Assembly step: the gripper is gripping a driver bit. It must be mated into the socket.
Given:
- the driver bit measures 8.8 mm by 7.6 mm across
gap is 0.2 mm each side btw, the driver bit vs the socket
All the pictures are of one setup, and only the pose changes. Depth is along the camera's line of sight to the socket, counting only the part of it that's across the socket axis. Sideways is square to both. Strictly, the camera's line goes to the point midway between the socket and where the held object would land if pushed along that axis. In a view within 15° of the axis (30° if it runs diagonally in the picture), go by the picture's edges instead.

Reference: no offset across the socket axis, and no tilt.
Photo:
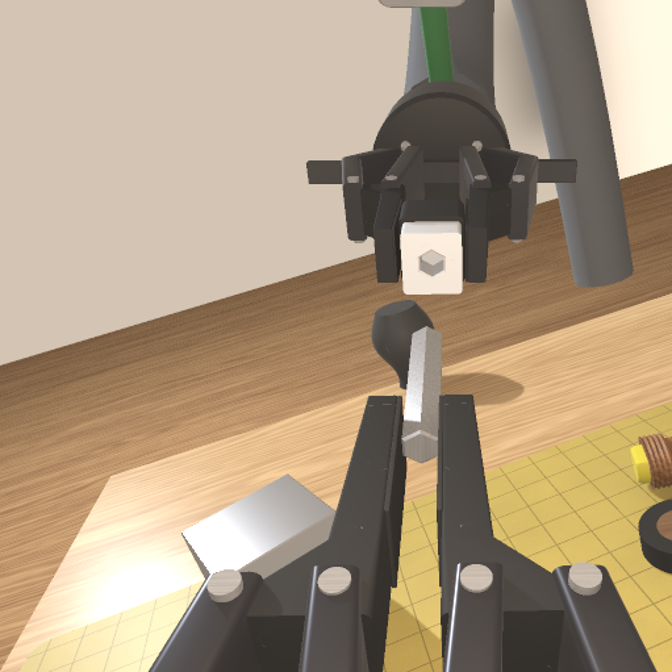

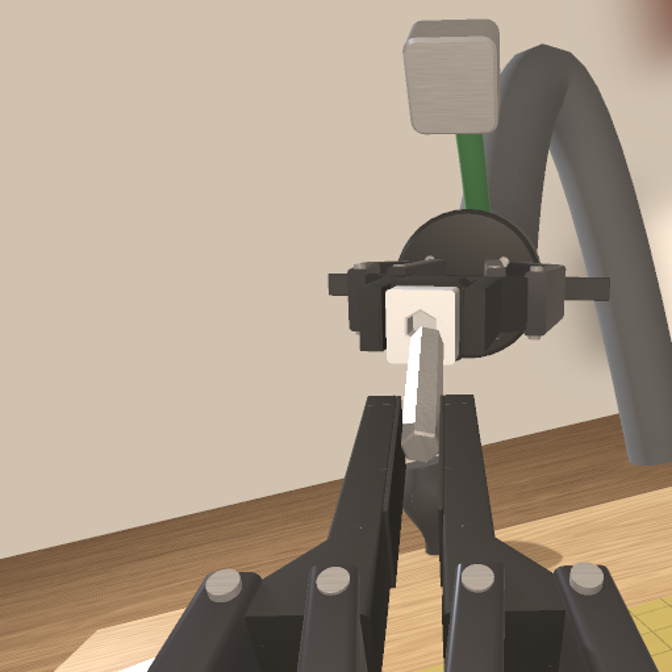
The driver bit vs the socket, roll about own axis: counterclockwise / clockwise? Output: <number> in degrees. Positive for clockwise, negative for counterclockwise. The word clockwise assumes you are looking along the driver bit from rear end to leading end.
-16.6
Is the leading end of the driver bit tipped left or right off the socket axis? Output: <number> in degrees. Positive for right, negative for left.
-6.4
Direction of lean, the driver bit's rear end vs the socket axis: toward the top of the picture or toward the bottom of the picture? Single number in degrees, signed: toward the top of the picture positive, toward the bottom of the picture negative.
-18.7
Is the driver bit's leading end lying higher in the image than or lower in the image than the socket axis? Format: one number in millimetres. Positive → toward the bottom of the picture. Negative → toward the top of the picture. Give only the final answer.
0.9
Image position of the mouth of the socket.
(420, 327)
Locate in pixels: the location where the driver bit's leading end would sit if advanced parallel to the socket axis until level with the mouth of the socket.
(435, 330)
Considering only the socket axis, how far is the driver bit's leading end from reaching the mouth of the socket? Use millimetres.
Unclear from nearly end-on: roughly 0 to 18 mm. A side view would help.

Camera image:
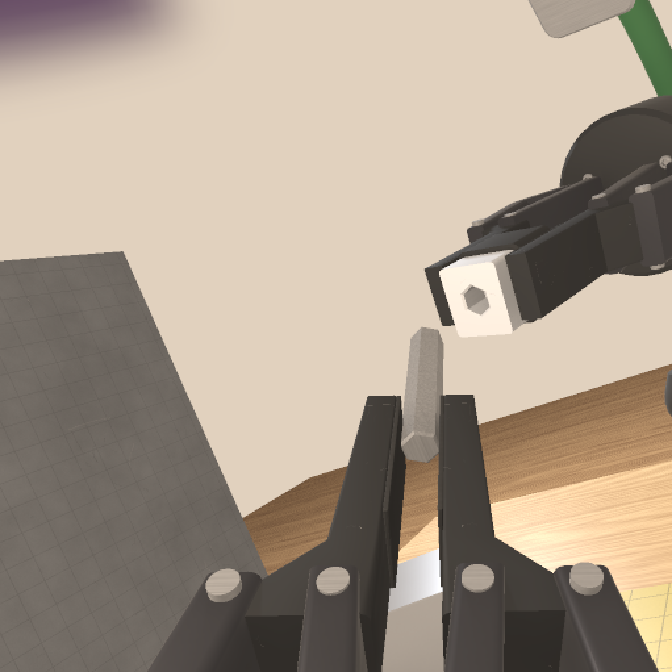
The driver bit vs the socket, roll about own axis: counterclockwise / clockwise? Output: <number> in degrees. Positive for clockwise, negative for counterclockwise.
1.9
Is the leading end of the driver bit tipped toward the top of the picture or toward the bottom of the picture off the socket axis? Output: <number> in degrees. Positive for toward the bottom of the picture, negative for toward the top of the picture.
-22.2
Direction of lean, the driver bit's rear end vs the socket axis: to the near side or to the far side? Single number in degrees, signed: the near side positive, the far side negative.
27.3
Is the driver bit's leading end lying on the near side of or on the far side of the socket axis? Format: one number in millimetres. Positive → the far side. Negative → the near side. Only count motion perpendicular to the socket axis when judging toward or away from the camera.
0.6
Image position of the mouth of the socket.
(475, 301)
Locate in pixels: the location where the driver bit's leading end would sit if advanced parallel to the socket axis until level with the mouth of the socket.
(476, 306)
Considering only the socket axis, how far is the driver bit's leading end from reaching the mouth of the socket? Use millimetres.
24.3 mm

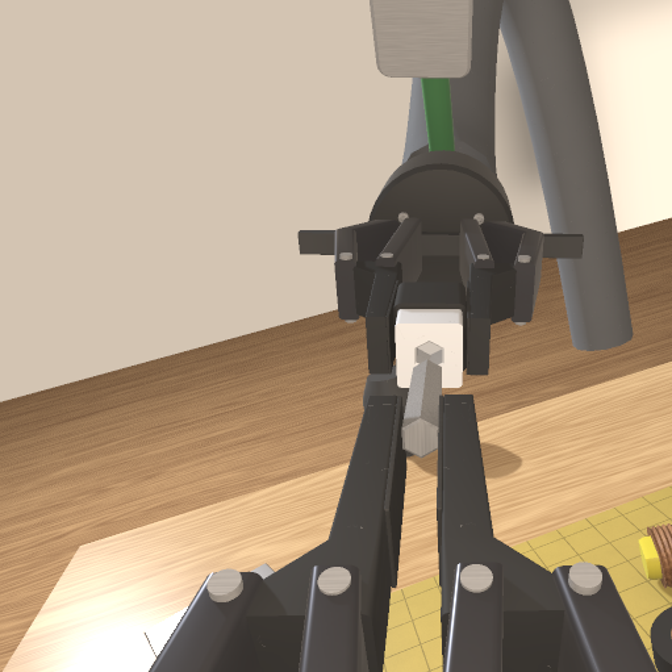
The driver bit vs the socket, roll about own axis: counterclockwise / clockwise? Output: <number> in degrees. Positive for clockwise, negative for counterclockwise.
-1.3
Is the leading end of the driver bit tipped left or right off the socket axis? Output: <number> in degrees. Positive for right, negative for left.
0.7
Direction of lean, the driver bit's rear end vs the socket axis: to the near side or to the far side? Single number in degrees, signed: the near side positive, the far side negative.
10.9
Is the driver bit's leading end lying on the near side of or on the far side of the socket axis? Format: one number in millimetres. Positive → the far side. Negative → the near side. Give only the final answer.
-4.1
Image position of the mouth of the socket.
(429, 356)
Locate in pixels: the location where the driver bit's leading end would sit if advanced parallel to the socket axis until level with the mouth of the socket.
(429, 344)
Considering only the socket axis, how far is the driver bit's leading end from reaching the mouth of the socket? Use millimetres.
19.6 mm

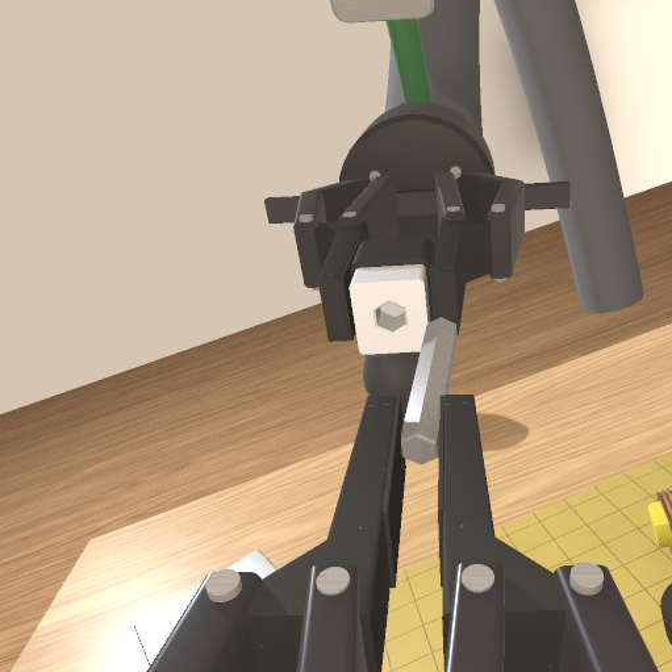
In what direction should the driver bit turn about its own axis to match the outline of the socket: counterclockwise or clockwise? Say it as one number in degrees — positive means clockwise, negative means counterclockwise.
-0.1
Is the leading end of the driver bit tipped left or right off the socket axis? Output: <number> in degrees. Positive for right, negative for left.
4.5
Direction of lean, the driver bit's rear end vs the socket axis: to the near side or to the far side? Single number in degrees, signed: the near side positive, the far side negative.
-7.2
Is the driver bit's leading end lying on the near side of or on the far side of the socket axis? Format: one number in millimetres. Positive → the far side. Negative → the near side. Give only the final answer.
-2.7
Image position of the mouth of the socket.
(390, 318)
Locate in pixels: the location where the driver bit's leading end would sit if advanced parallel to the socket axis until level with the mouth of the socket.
(442, 315)
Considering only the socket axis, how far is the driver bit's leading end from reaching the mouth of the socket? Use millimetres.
9.4 mm

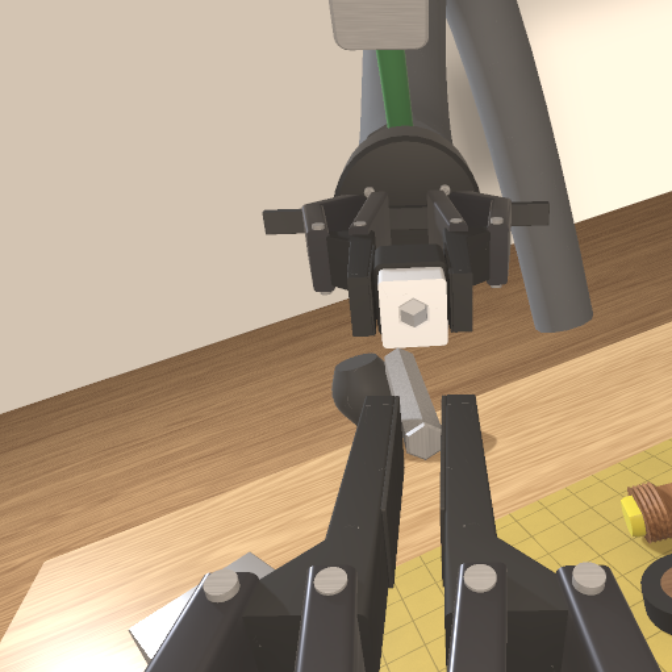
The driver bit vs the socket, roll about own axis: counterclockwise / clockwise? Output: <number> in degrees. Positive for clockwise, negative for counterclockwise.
0.0
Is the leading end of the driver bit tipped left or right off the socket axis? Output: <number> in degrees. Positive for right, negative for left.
-5.8
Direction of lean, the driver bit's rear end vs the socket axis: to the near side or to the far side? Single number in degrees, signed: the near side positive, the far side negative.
4.7
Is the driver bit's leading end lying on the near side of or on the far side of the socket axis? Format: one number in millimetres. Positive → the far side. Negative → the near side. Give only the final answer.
3.2
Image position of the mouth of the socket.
(413, 314)
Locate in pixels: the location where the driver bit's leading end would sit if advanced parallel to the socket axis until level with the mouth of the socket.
(397, 325)
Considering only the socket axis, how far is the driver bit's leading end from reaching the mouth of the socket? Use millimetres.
25.3 mm

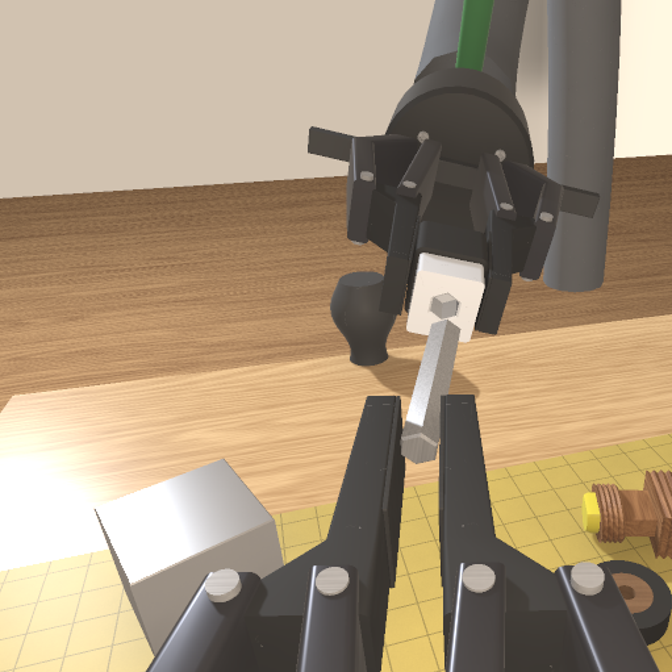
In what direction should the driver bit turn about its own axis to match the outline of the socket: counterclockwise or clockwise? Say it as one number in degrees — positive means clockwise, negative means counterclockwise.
4.0
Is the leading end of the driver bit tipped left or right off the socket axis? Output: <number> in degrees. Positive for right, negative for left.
5.7
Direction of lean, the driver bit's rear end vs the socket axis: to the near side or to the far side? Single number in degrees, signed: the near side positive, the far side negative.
0.8
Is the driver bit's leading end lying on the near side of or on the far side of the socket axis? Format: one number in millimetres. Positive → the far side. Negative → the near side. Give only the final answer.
-7.2
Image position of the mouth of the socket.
(444, 307)
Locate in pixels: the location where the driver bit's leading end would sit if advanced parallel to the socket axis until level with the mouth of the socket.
(447, 286)
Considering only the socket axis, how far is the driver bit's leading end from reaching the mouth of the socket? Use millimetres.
24.8 mm

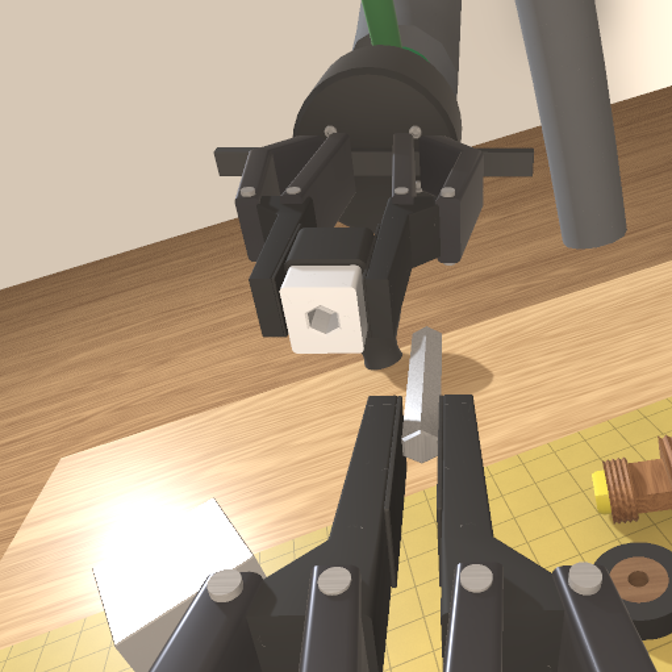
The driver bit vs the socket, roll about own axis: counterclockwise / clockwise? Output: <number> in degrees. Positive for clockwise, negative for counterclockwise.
0.0
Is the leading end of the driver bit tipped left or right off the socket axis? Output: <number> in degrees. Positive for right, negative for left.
0.7
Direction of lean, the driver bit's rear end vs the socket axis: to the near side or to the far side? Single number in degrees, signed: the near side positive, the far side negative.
6.9
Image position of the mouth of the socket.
(323, 321)
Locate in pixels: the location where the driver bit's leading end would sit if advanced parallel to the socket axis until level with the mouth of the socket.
(428, 324)
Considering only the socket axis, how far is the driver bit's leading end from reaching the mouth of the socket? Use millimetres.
7.2 mm
